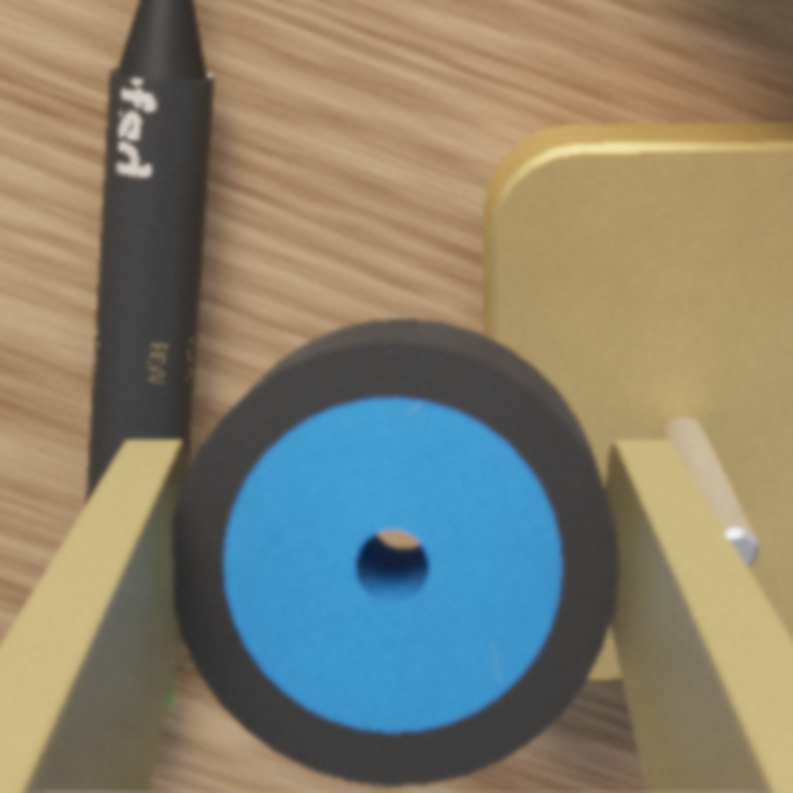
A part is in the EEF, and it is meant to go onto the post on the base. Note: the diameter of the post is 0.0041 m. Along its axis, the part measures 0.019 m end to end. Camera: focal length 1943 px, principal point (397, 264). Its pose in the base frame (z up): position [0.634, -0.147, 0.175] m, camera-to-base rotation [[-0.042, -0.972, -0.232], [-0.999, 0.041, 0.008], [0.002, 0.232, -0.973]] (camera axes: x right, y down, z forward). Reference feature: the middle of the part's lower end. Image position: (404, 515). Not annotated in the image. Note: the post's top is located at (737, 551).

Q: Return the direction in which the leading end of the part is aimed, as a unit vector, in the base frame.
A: [-0.17, -0.05, -0.98]
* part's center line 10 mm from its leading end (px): (398, 541)
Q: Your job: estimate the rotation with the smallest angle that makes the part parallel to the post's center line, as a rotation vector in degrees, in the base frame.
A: [3, -10, 0]
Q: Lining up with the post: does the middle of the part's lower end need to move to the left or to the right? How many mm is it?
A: right, 27.4 mm
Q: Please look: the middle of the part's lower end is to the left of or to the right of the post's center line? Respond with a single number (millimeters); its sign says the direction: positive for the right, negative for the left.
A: -27.4
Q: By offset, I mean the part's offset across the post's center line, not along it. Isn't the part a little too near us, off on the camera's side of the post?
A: Yes
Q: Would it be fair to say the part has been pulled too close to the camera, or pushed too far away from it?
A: pulled
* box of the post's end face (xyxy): [721, 536, 754, 567]
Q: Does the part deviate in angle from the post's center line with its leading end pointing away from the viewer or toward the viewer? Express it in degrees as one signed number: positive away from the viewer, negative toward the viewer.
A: 10
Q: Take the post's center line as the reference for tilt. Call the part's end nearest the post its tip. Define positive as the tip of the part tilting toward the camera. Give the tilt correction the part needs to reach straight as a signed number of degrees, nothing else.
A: 10
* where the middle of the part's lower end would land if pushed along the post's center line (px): (403, 441)
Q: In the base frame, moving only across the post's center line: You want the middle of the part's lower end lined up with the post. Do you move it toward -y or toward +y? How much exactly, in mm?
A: -y, 30.7 mm
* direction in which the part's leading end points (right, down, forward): [0.05, -0.07, 1.00]
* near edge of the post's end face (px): (734, 536)
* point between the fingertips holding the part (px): (397, 508)
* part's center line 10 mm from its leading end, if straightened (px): (404, 561)
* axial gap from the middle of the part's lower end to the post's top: 19.0 mm
